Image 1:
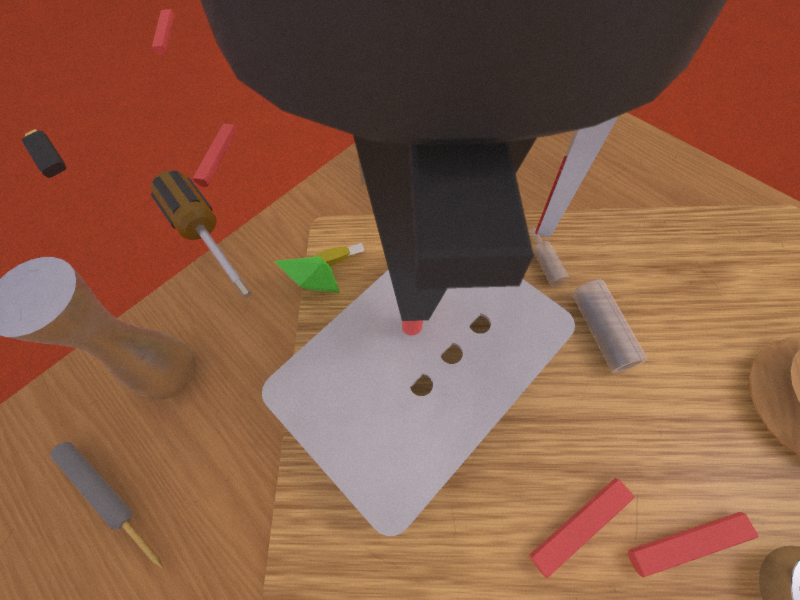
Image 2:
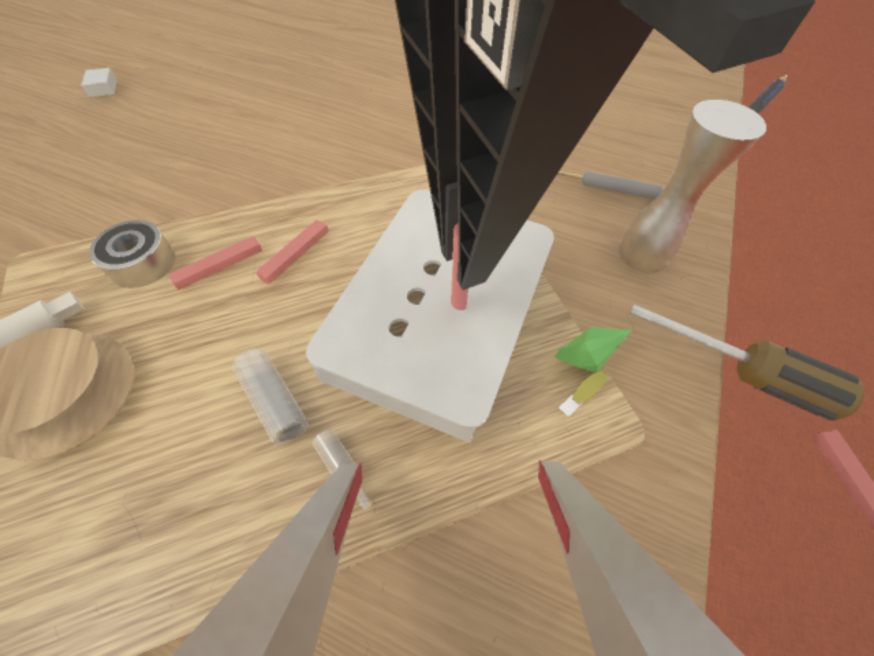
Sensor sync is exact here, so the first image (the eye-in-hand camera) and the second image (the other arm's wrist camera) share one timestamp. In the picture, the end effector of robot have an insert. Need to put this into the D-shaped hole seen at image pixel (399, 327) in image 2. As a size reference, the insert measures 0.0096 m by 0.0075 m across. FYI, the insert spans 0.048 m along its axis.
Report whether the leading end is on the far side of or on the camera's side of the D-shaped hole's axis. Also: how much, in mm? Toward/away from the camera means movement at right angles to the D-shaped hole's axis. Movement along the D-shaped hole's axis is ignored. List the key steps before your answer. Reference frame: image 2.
Image 2: leading end at (461, 301), D-shaped hole at (399, 327)
Image 1: leading end at (411, 325), D-shaped hole at (479, 323)
Let g be the gap along the axis, d the offset away from image 2's camera, and s the offset to the right in image 2
s ≈ 27.7 mm
In image 2 it looks 9.2 mm out along the axis: 0.54 g + 0.83 d - 0.11 s = 9.2
In image 1 it looks -9.4 mm out along the axis: 0.41 g - 0.91 d + 0.05 s = -9.4
Solving: g = 2.6 mm, d = 13.0 mm
Final answer: far side, 13.0 mm
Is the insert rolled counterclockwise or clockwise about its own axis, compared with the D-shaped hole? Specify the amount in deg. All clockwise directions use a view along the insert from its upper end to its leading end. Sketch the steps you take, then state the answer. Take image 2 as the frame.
Across its leading end, its midline runs from (452, 301) to (469, 302)
Matched to the D-shaped hole, that would run from (453, 299) to (468, 304)
So it's rolled about 16° counterclockwise
Final answer: counterclockwise, 16°
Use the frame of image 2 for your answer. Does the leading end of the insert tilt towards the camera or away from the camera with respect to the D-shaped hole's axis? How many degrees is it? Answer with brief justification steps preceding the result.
Leading end at (461, 301)
10 mm back along its center line: (462, 289)
If it were straight, that would be at (462, 288)
The difference has a component of 1.0 px towards the camera
At about 1.79 px/mm, that's 1.0 / 1.79 = 0.6 mm
Its upper end leans asin(0.6 / 10) = 3° that way, so its leading end points away from the camera
Final answer: away, 3°
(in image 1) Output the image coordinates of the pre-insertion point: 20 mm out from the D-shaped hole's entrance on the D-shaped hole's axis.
(485, 303)
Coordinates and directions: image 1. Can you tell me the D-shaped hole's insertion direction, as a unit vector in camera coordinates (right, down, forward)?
[0.05, 0.45, 0.89]
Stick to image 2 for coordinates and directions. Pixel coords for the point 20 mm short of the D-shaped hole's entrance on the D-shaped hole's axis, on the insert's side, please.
(397, 301)
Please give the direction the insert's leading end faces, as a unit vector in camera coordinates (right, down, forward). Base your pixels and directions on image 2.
[0.00, 0.49, 0.87]
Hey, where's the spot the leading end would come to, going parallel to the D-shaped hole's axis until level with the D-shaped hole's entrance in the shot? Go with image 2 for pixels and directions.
(460, 305)
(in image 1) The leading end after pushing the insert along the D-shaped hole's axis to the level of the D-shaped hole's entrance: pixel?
(411, 328)
